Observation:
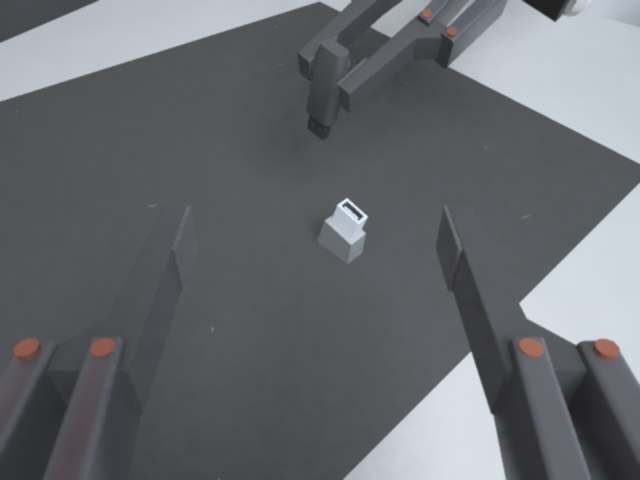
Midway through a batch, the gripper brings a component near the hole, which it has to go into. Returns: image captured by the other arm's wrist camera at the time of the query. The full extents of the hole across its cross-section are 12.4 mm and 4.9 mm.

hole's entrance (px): (352, 211)
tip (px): (317, 133)
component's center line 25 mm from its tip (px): (325, 95)
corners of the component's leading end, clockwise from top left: (306, 128), (312, 125), (328, 137), (323, 141)
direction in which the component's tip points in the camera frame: [-0.15, 0.56, 0.81]
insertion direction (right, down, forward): [-0.22, 0.55, 0.81]
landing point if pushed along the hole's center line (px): (310, 155)
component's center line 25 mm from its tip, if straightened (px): (328, 95)
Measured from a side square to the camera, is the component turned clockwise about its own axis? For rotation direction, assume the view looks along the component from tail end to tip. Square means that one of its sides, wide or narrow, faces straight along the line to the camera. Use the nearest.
yes
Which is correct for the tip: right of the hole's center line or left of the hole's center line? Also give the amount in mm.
31.6 mm left
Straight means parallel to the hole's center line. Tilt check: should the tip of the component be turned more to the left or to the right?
left
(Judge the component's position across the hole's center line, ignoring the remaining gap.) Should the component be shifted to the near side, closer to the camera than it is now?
Yes
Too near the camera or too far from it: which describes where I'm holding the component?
Too far from it.
